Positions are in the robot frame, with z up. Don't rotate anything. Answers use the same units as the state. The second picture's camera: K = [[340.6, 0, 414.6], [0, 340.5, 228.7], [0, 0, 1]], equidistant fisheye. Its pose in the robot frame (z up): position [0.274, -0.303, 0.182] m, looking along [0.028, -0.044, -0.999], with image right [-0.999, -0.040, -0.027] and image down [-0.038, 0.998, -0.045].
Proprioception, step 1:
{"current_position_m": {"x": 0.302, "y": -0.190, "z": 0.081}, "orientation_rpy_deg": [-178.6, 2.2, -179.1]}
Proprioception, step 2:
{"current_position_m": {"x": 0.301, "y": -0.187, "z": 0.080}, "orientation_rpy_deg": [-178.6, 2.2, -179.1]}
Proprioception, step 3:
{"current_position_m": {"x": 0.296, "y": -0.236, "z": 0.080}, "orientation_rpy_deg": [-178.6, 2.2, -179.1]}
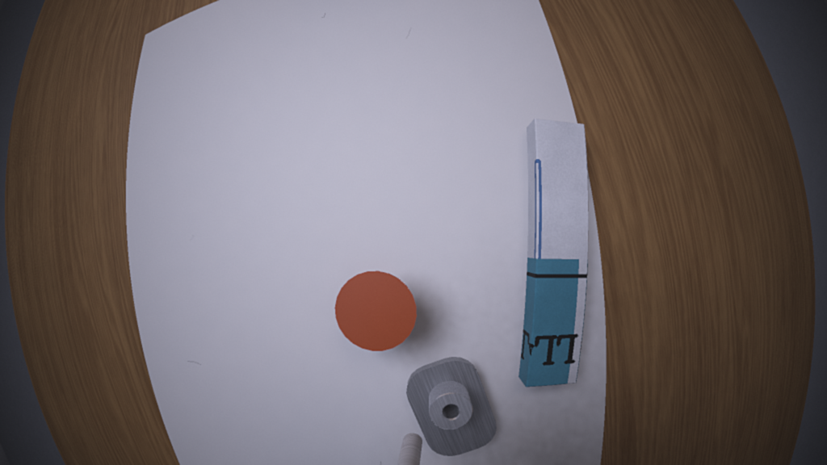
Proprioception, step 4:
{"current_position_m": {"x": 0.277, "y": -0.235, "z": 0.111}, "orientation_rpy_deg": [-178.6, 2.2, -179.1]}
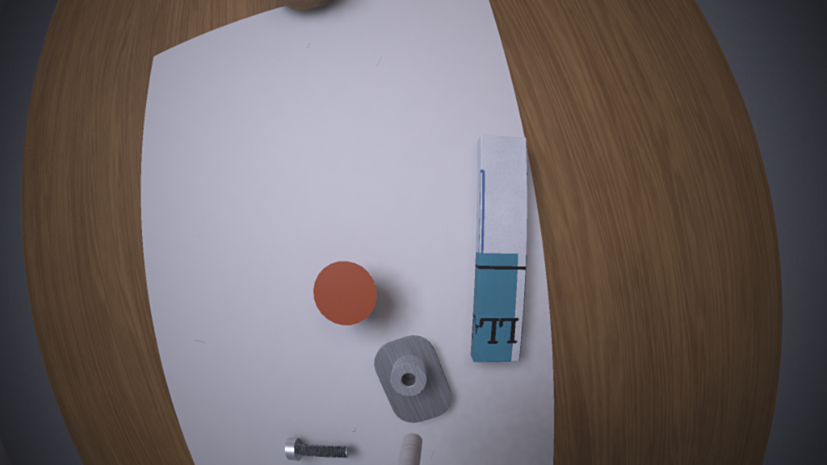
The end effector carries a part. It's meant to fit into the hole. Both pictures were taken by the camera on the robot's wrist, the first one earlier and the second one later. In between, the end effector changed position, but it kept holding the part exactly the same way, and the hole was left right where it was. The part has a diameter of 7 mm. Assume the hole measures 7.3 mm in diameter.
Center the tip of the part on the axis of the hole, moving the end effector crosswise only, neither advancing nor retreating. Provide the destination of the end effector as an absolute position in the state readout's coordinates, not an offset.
{"x": 0.281, "y": -0.237, "z": 0.111}
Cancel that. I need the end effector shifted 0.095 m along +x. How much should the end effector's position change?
{"x": 0.095, "y": 0.000, "z": 0.000}
